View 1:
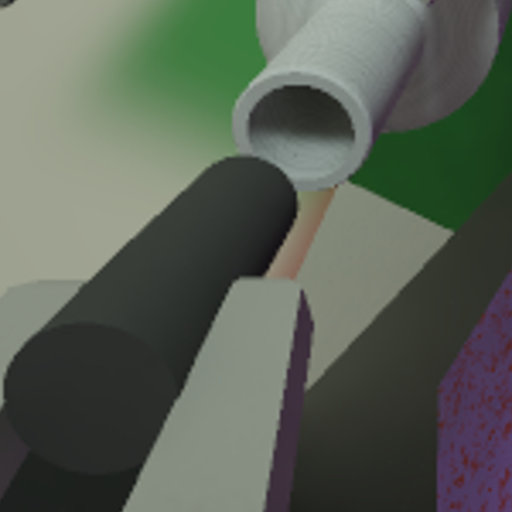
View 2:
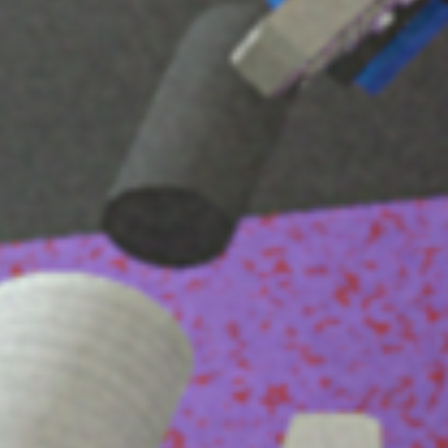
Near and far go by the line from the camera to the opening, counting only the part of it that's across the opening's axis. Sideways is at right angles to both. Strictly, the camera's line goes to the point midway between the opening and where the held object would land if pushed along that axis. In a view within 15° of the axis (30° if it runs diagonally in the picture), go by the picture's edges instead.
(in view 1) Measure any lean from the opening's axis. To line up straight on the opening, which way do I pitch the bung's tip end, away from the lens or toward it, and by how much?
Toward the lens, 3°

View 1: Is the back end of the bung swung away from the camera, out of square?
No

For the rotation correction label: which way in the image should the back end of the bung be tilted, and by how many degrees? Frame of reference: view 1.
Right, 2°

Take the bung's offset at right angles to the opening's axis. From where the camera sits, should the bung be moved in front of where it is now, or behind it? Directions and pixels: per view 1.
in front

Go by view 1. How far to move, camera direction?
2.0 mm toward the camera.

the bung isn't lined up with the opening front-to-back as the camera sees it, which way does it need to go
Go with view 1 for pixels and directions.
forward, toward the camera
